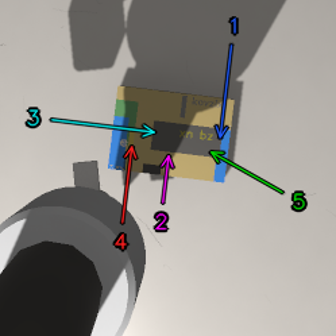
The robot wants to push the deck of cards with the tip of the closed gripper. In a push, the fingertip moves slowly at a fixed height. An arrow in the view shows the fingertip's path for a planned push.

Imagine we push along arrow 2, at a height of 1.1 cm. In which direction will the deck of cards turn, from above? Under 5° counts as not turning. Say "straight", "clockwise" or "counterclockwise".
straight
